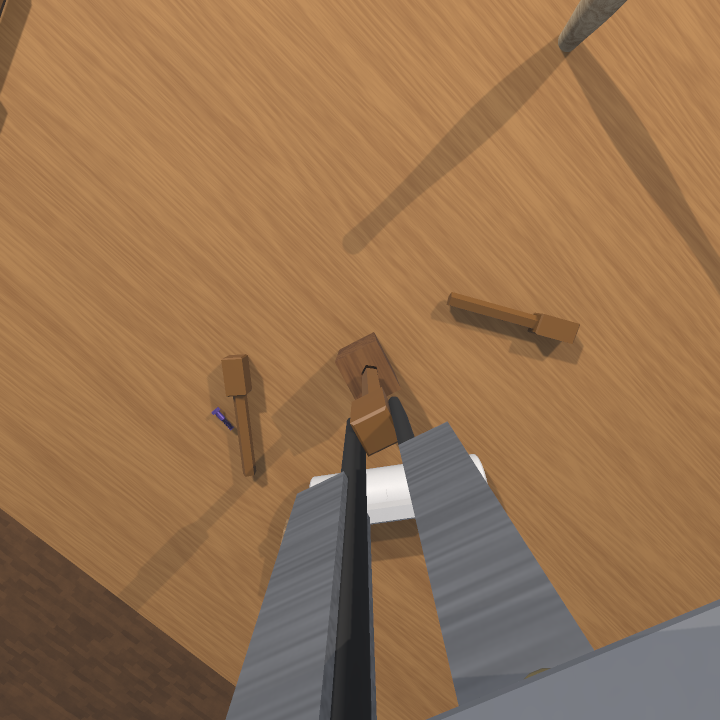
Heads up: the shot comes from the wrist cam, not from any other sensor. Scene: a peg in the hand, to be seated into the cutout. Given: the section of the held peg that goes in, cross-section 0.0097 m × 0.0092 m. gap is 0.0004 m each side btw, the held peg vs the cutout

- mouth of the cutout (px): (369, 373)
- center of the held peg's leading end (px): (370, 375)
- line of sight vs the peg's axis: 13 degrees

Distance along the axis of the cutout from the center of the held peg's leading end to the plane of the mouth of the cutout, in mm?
Hard to tell when looking along the axis: about 0 to 10 mm. A side view would settle it.
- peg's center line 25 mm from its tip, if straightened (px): (371, 386)
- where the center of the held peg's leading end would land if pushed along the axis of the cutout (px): (370, 373)

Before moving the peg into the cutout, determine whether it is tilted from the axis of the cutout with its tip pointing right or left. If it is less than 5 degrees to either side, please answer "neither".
neither

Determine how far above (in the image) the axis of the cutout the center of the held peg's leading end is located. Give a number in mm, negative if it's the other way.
0.0

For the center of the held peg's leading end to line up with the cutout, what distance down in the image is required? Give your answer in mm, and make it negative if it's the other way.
0.0
